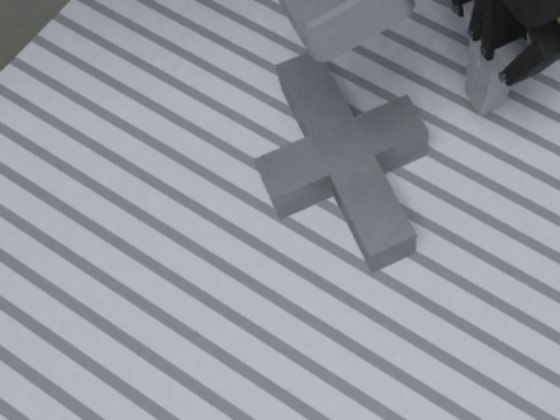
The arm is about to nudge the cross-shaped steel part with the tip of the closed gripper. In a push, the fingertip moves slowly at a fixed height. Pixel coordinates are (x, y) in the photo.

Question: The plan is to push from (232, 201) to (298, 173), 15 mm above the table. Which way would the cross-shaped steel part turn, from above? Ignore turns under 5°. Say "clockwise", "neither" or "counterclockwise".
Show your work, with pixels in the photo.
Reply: In the photo, it goes mostly right.
The center of mass is at (343, 157).
The push's line passes through the center of mass.
Pushing right, through the center of mass, slides it with almost no turn.
Answer: neither
